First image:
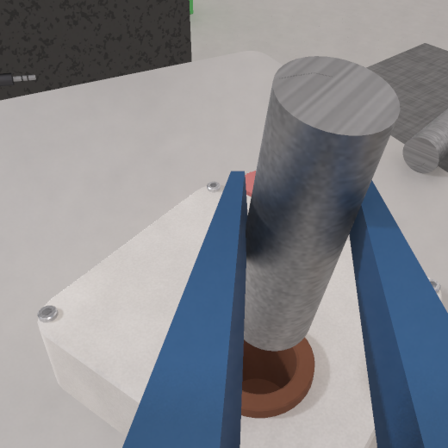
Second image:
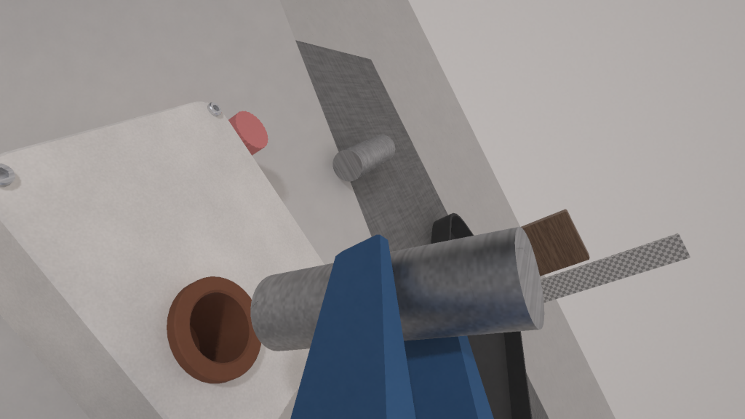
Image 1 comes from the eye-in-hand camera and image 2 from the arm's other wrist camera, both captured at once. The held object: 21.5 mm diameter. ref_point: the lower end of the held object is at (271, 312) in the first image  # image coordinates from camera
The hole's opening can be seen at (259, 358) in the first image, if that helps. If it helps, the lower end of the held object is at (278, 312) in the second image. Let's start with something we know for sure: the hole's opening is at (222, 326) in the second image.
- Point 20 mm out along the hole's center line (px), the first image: (262, 313)
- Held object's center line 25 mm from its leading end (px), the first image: (288, 256)
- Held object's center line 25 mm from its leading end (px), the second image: (350, 301)
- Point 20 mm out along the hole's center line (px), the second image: (267, 306)
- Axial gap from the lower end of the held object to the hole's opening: 22 mm
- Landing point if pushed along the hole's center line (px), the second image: (227, 333)
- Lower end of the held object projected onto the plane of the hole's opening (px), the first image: (267, 363)

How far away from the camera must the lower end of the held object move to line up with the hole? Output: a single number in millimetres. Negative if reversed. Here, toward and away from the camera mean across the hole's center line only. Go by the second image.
-1

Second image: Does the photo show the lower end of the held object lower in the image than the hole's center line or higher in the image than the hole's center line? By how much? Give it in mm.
3 mm lower

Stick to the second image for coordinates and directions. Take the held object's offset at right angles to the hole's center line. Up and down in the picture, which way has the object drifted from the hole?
Down
